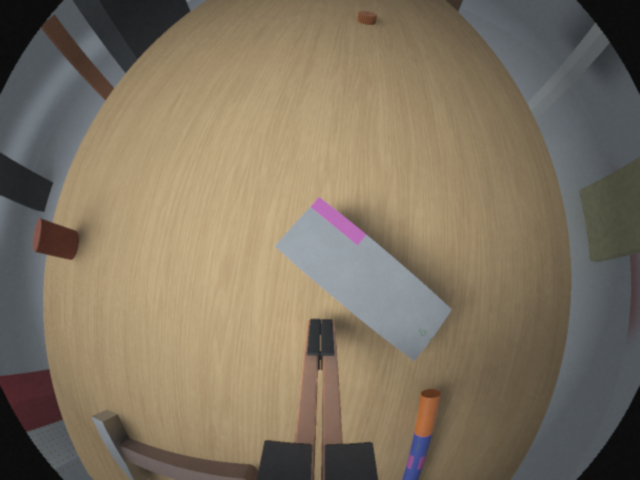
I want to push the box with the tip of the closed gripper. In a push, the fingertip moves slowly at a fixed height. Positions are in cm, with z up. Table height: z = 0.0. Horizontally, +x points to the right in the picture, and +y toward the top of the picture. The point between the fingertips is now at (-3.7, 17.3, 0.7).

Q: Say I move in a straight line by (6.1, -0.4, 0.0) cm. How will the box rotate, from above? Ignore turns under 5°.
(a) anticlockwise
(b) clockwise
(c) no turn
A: a
